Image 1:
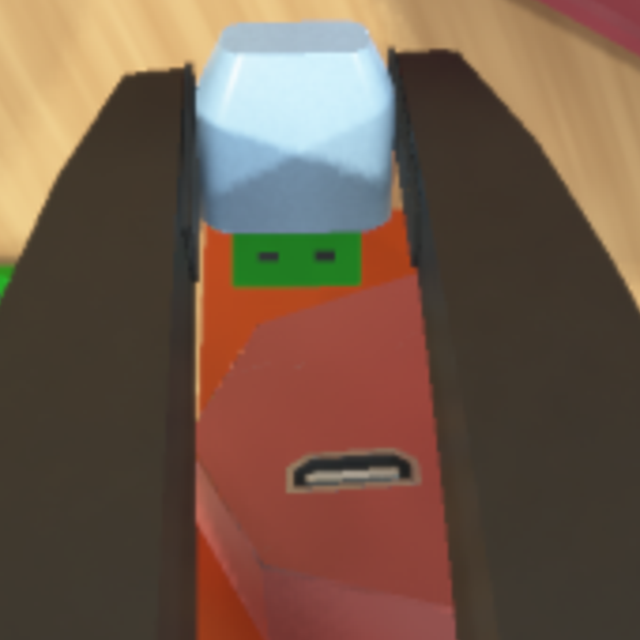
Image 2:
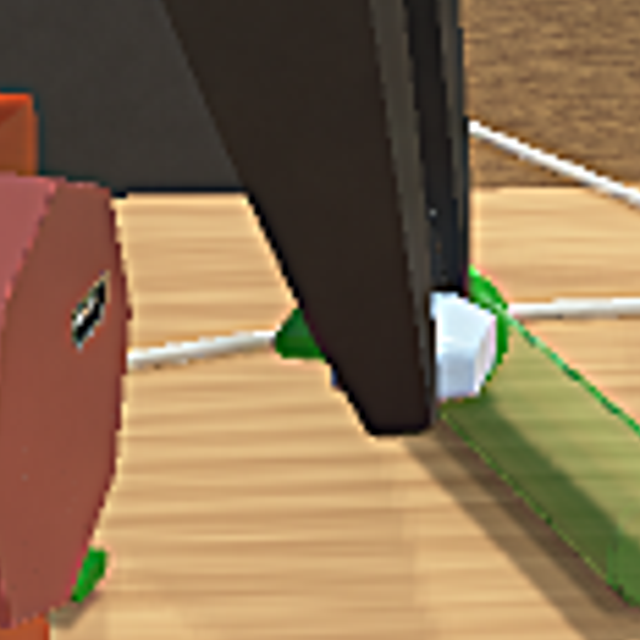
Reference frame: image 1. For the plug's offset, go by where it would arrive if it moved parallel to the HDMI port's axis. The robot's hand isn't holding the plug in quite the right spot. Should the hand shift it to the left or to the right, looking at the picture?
It should shift it to the right.

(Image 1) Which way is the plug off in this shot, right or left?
It's off to the left.

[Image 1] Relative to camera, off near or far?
Far

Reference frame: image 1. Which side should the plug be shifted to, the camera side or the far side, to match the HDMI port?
The camera side, 1.5 mm.

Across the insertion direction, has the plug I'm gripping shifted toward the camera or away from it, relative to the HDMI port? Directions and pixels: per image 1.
It has shifted away from the camera.

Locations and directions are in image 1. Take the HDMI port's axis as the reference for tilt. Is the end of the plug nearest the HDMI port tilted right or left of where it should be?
left

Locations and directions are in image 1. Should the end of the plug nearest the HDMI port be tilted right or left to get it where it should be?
right

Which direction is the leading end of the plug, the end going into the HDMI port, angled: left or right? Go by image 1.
left
